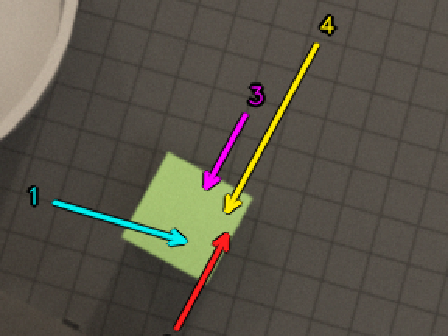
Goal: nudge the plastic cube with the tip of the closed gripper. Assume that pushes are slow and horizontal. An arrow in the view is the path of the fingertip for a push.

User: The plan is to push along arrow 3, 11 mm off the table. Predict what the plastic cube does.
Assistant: It slides along with almost no turn.
